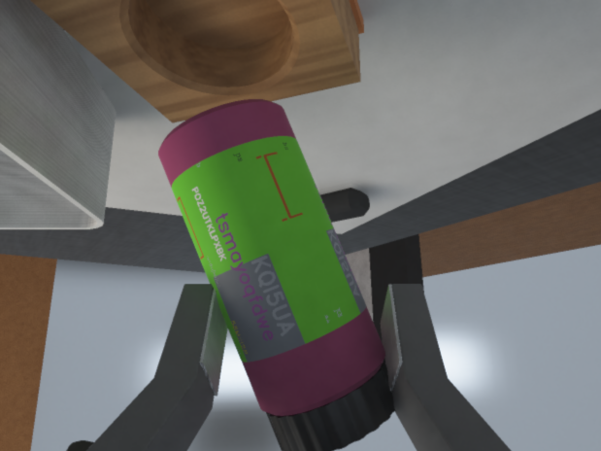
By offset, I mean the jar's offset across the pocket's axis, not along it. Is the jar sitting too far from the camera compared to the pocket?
Yes
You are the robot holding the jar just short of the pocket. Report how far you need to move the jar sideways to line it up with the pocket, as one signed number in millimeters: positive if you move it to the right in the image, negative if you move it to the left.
-4.8 mm
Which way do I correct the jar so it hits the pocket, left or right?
left
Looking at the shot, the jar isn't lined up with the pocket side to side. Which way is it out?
Right
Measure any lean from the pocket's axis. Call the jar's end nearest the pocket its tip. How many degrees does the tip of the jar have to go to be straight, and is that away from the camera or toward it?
10°, away from the camera
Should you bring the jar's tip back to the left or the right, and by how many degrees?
The right, 26°
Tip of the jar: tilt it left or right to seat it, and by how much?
Right by 26°
